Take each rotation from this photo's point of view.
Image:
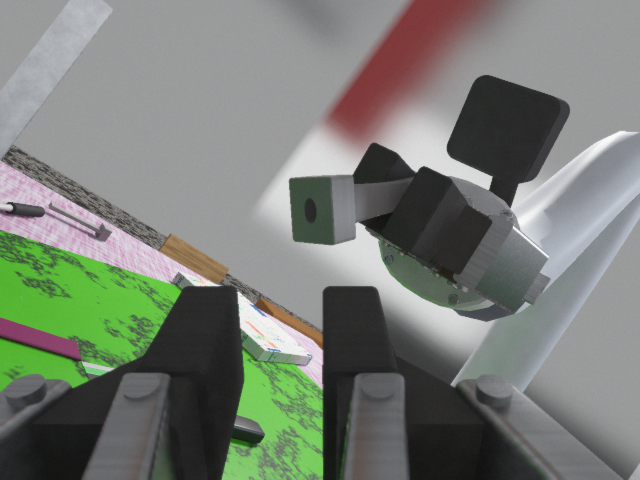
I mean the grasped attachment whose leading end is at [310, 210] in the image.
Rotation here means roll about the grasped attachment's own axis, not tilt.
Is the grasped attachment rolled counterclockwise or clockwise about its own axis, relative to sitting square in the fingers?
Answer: Counterclockwise
